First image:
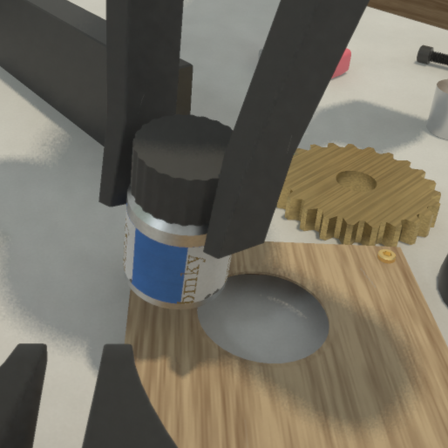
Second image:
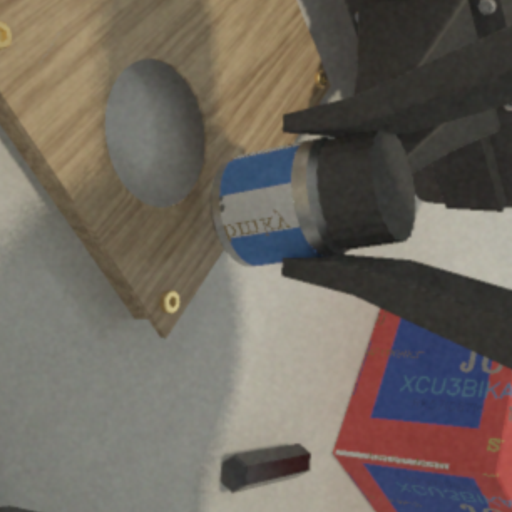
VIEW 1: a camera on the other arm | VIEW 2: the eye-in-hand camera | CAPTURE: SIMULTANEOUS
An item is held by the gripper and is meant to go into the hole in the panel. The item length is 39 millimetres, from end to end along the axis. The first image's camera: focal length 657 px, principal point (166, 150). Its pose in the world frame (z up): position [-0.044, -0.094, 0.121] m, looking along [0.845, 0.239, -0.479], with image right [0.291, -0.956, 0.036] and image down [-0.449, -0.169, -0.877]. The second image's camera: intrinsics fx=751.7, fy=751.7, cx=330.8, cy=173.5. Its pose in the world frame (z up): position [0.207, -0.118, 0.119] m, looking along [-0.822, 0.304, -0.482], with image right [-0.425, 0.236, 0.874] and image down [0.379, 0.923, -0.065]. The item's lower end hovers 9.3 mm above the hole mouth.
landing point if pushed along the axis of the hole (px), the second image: (204, 214)
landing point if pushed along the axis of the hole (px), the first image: (173, 303)
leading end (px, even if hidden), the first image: (174, 274)

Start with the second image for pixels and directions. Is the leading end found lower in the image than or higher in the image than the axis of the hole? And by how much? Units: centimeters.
lower, 1.91 cm

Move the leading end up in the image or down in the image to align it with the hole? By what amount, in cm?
up, 1.91 cm
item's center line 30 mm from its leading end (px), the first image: (186, 177)
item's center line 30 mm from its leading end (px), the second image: (356, 191)
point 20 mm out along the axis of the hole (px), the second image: (237, 124)
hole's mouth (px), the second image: (163, 132)
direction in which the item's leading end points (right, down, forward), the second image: [-0.89, 0.17, 0.42]

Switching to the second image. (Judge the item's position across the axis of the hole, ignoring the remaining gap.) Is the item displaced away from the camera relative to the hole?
Yes
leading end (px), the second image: (237, 212)

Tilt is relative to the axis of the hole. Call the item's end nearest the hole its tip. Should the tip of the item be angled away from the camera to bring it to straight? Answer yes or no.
yes

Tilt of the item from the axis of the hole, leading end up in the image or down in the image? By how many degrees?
down, 6°
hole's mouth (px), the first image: (263, 311)
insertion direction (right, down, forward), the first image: [-0.04, 0.88, 0.48]

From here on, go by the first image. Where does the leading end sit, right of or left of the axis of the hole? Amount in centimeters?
left, 2.24 cm

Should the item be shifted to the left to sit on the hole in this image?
No
